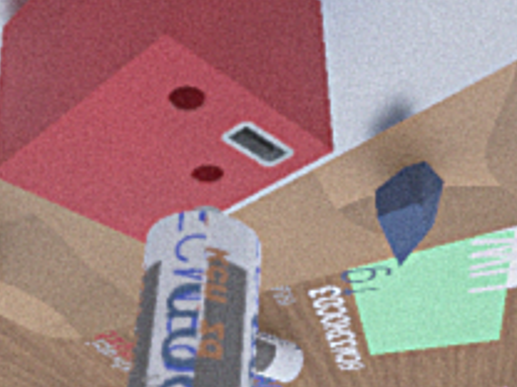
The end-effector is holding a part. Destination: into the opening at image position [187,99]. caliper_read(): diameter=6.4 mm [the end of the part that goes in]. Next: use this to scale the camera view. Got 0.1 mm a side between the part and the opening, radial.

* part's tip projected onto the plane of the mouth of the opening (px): (203, 75)
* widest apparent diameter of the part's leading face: 39 px
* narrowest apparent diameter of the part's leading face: 24 px

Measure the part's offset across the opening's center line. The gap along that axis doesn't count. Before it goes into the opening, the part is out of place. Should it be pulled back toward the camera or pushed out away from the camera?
Pushed out
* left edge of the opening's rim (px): (168, 100)
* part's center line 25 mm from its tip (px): (193, 353)
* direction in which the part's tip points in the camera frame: [0.07, -0.90, 0.44]

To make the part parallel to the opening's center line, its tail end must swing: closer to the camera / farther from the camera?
farther

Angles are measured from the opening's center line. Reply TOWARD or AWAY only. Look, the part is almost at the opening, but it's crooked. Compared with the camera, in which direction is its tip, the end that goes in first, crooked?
AWAY
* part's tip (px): (206, 217)

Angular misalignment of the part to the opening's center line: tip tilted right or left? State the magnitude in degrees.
right, 5.4°

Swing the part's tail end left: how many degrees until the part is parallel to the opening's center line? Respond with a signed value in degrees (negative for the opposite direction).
-5.4
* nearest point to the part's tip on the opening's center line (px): (188, 237)
